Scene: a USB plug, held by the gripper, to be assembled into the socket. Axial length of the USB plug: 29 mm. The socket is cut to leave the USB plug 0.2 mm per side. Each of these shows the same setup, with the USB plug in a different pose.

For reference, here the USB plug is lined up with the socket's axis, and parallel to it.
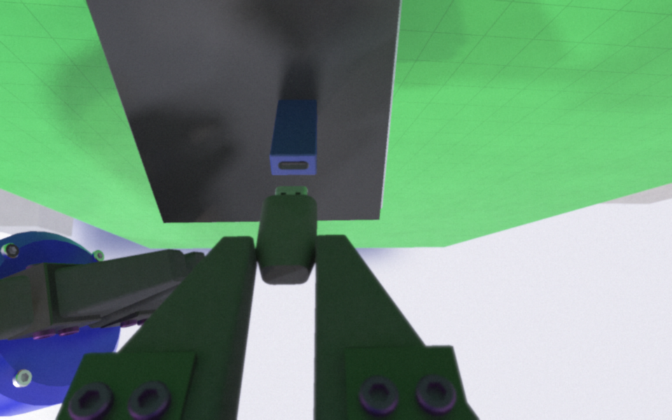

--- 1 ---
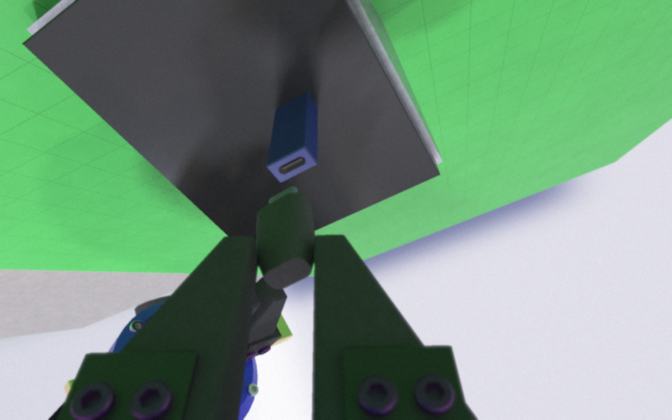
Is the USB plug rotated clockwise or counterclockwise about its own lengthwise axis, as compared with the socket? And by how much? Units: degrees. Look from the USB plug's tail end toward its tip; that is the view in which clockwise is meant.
Clockwise, 1.4 deg
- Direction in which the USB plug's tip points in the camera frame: [-0.13, -0.60, 0.79]
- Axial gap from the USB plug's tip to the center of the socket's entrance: 10 mm

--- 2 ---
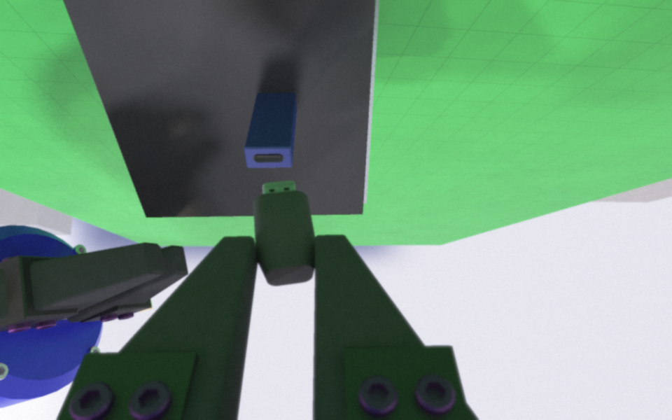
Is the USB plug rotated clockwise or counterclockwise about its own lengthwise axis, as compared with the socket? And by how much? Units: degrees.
0.0 deg
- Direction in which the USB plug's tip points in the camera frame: [-0.17, -0.71, 0.69]
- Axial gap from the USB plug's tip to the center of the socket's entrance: 12 mm

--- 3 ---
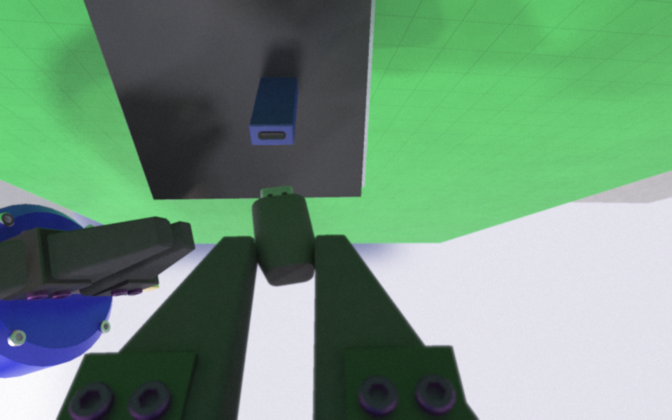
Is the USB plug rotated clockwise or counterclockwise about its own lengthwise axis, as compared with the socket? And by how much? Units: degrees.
0.0 deg
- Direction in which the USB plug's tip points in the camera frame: [-0.20, -0.65, 0.73]
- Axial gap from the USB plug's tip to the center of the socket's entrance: 23 mm

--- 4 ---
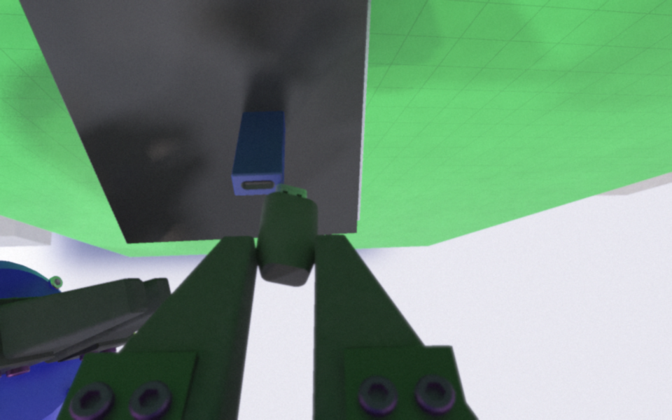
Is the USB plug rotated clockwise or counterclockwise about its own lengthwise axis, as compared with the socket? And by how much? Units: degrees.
Clockwise, 18.7 deg
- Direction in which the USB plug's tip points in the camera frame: [-0.03, -0.66, 0.75]
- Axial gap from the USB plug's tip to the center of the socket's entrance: 0 mm

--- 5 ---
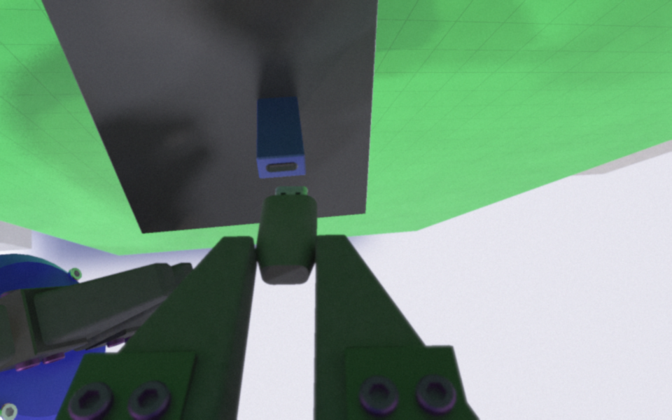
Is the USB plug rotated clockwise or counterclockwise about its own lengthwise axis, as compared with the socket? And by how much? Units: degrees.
Clockwise, 0.5 deg
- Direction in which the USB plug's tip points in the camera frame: [-0.03, -0.66, 0.75]
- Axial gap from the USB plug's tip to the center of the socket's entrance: 7 mm

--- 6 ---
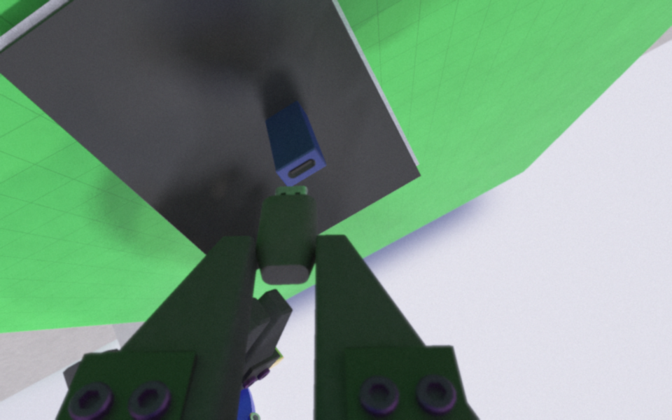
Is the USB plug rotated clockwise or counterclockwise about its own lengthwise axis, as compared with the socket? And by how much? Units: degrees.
Clockwise, 26.3 deg
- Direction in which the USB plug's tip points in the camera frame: [-0.03, -0.66, 0.75]
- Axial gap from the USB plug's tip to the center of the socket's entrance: 8 mm

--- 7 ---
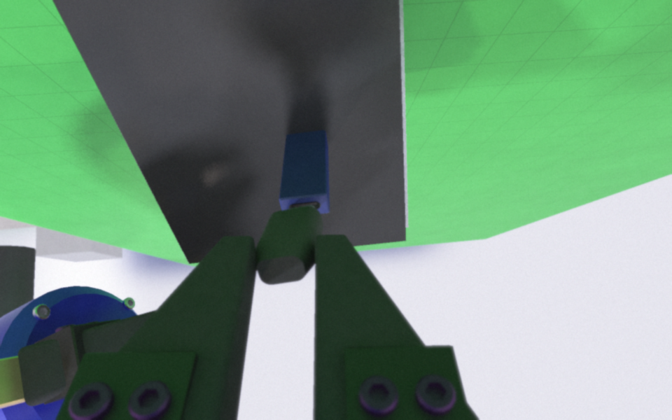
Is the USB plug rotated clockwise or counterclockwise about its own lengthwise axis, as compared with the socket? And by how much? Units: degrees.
Counterclockwise, 5.4 deg
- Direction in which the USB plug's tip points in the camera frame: [0.07, -0.43, 0.90]
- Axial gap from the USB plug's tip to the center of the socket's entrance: 1 mm
